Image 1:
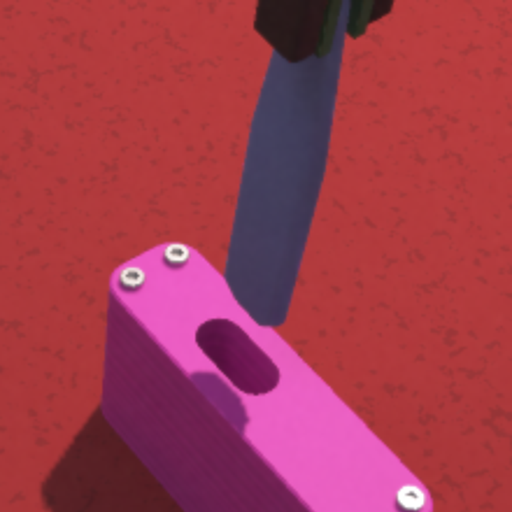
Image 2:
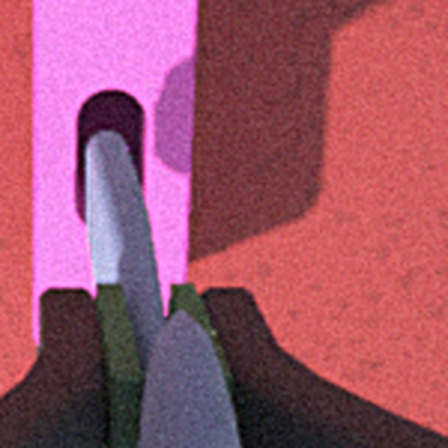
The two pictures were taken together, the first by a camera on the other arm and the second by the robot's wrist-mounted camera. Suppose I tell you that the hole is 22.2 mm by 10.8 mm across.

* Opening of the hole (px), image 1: (237, 356)
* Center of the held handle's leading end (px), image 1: (252, 308)
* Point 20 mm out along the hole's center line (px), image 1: (251, 292)
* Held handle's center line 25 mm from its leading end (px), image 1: (270, 225)
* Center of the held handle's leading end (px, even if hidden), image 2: (104, 186)
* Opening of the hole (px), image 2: (110, 162)
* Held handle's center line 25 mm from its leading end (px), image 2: (114, 228)
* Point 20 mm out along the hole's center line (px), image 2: (110, 198)
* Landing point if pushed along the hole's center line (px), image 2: (104, 160)
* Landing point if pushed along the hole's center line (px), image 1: (241, 355)

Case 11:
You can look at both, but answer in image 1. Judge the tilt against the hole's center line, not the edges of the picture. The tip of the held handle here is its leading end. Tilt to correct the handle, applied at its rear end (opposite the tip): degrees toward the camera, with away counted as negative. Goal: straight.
-4°
